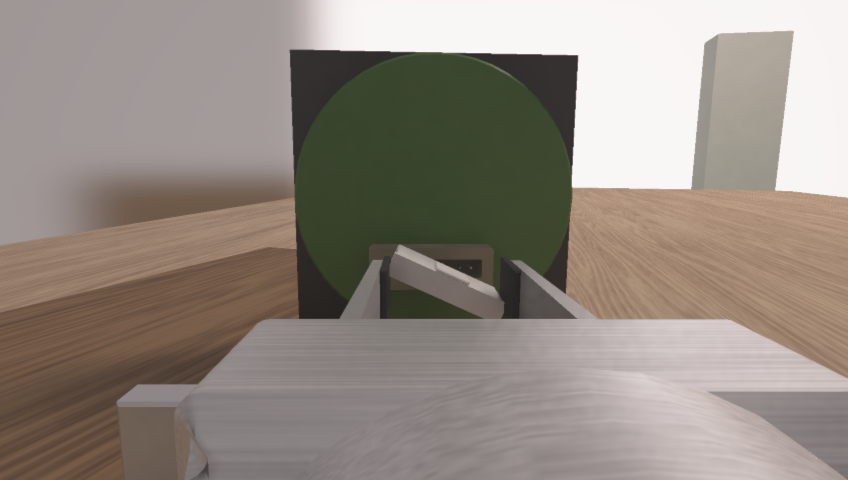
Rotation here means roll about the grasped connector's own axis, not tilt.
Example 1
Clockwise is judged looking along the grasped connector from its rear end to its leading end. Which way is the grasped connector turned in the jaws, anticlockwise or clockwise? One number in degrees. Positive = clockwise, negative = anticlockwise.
24.6
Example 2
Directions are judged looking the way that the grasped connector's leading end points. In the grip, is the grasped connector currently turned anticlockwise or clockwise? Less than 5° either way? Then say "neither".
Clockwise
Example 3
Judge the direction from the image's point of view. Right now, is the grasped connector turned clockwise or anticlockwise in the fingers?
Clockwise
